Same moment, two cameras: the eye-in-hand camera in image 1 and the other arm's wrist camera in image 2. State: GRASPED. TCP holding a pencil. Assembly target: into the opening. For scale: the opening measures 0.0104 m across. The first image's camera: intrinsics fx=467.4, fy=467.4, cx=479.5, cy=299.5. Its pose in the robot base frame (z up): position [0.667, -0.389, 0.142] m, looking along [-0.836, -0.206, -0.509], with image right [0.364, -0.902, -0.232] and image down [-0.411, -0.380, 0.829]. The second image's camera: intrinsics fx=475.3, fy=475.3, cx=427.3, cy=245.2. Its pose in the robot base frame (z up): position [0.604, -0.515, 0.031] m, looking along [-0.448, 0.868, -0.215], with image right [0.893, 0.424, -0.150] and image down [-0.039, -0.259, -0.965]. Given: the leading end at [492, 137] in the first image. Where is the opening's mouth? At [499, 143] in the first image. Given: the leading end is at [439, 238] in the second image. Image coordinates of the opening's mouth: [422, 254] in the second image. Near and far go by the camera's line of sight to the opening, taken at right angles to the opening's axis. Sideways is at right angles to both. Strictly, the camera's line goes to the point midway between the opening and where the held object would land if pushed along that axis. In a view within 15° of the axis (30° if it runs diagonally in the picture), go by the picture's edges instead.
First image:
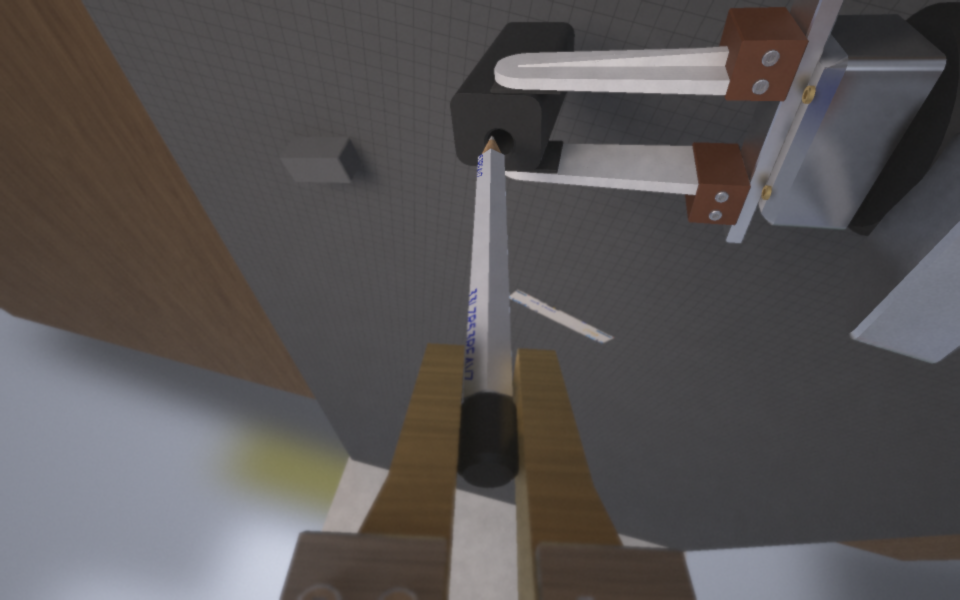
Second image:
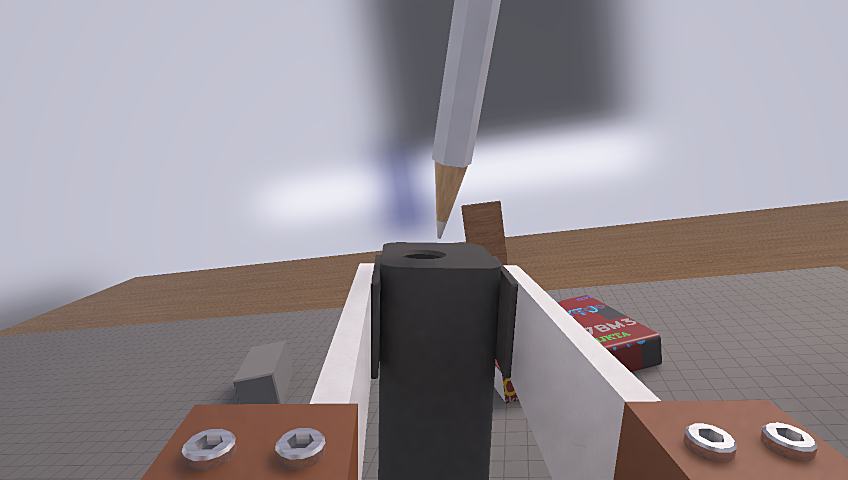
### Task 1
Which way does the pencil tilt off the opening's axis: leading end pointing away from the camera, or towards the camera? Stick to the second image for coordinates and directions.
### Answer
away
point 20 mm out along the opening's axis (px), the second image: [424, 176]
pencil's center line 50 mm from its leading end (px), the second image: [473, 29]
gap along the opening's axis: 4.1 mm
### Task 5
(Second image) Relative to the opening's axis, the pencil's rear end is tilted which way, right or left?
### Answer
right
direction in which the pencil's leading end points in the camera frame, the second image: [-0.14, 0.90, 0.42]
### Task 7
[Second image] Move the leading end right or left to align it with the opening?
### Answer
left
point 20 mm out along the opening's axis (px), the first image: [485, 172]
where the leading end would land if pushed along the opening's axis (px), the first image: [494, 132]
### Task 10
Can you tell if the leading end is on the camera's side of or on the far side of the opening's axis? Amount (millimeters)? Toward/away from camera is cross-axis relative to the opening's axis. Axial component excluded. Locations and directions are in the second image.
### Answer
far side, 2.0 mm
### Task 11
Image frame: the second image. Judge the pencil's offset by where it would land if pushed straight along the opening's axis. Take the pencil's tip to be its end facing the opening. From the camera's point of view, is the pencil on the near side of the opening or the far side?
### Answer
The far side.
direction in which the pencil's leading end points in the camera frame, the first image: [0.02, -0.66, 0.75]
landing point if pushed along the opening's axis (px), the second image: [438, 253]
